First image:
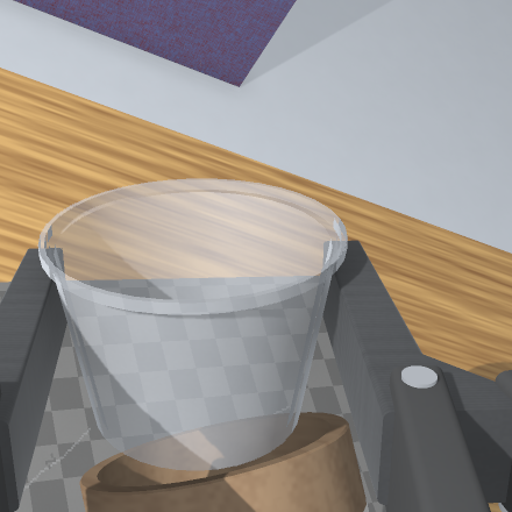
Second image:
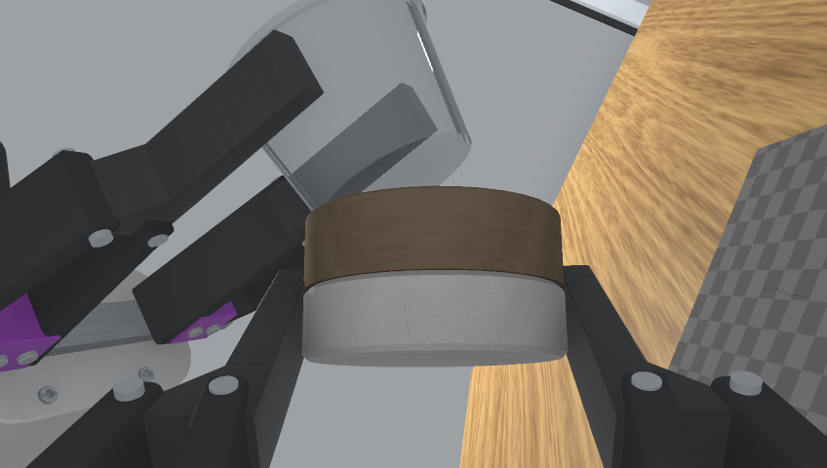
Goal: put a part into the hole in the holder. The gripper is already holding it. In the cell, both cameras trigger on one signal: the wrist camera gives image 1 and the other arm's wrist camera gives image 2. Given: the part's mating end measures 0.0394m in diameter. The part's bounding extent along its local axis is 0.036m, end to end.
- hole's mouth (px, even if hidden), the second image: [432, 222]

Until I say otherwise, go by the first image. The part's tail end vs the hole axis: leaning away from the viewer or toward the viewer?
toward

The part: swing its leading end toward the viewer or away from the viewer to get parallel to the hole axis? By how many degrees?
toward, 27°
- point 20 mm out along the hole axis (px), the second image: [431, 137]
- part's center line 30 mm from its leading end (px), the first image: [193, 263]
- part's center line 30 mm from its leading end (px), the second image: [338, 81]
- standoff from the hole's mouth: 10.6 mm

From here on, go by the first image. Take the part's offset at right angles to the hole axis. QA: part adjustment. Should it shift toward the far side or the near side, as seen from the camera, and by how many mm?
Far side, 9.3 mm

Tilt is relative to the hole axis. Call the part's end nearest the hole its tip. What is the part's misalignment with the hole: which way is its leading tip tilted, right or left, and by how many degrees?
Left, 9 degrees

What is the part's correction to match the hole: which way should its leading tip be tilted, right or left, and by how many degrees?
Right, 9 degrees
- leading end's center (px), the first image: [197, 404]
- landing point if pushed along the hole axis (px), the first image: [209, 458]
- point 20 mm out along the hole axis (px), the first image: [191, 351]
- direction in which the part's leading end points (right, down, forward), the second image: [0.48, 0.84, -0.25]
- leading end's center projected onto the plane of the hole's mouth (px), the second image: [397, 228]
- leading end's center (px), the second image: [397, 183]
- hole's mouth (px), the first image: [213, 448]
